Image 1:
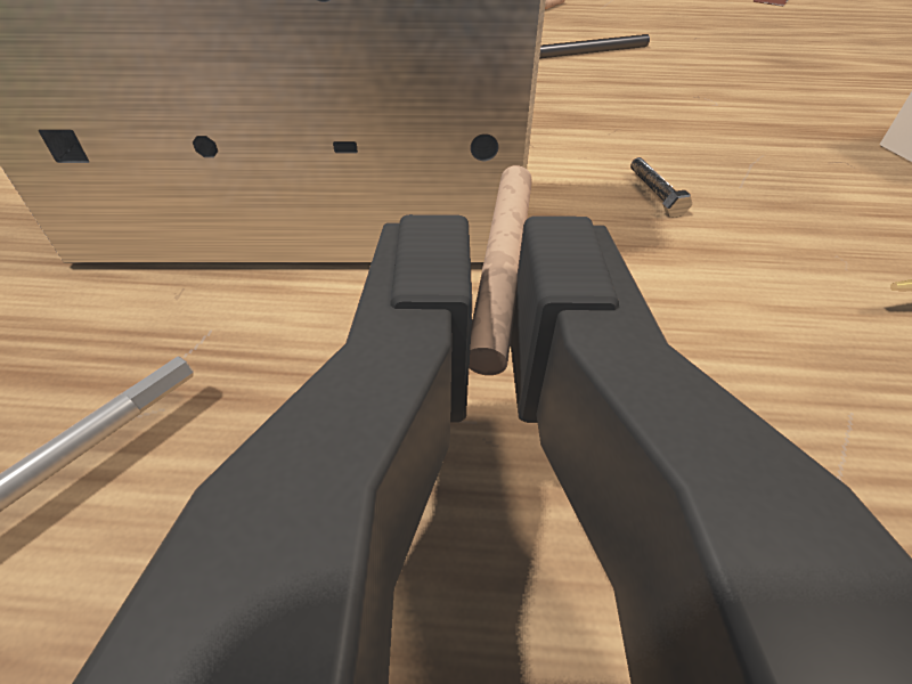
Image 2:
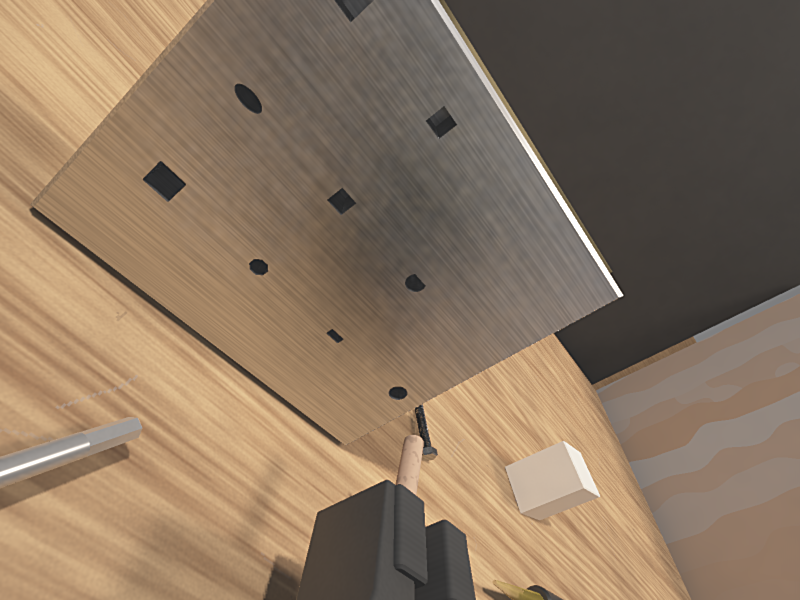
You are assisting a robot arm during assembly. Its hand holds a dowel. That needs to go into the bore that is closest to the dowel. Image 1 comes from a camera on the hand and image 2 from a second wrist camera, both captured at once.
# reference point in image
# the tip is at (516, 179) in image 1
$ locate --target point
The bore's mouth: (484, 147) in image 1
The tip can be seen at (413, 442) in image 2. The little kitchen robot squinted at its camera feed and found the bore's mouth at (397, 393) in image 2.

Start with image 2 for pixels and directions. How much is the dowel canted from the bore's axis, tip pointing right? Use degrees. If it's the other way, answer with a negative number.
8
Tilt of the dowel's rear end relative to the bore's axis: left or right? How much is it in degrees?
8° left
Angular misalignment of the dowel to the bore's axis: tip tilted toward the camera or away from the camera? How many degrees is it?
6° away
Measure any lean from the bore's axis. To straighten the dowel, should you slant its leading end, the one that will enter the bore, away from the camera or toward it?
toward
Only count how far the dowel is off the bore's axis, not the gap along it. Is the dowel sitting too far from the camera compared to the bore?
Yes
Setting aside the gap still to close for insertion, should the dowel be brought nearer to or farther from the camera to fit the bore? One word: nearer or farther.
nearer
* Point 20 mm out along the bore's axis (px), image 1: (490, 205)
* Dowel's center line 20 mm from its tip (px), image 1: (503, 257)
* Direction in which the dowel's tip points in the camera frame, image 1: [0.17, -0.74, 0.65]
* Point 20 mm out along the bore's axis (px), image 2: (397, 452)
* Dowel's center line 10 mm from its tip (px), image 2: (408, 472)
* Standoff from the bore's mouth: 14.9 mm
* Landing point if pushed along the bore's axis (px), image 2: (412, 399)
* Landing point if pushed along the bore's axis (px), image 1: (509, 138)
